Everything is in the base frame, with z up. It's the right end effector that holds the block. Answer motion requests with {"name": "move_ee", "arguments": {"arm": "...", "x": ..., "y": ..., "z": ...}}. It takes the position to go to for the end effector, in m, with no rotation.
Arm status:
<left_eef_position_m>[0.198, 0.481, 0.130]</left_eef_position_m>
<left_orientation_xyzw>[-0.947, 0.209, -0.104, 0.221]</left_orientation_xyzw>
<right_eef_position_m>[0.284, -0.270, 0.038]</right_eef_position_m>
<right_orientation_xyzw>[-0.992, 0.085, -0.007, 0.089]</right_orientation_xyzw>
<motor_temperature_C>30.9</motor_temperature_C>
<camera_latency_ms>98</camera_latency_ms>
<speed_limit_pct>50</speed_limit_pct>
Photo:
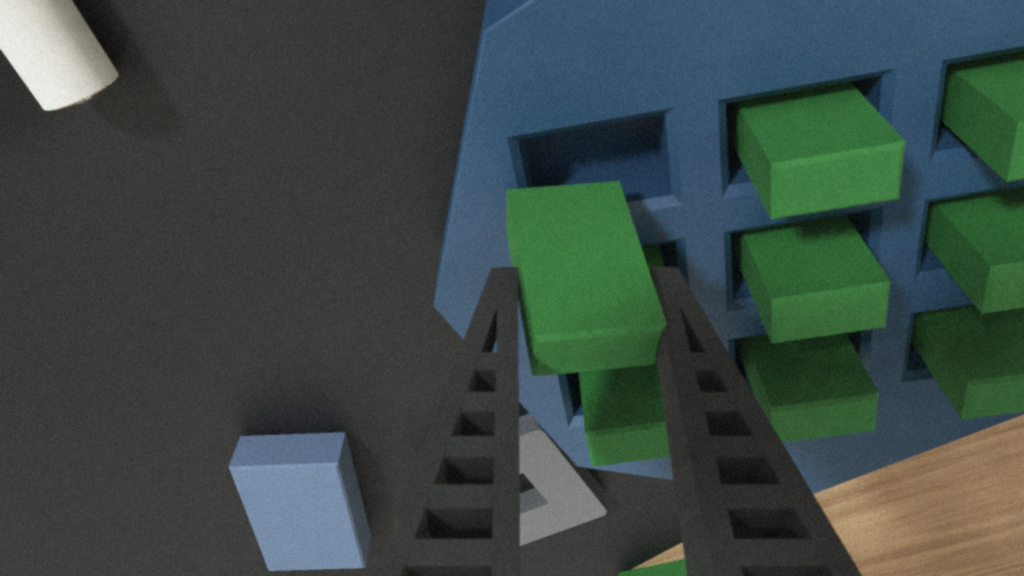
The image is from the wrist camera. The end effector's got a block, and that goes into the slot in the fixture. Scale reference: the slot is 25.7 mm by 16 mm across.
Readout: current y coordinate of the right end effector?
-0.270
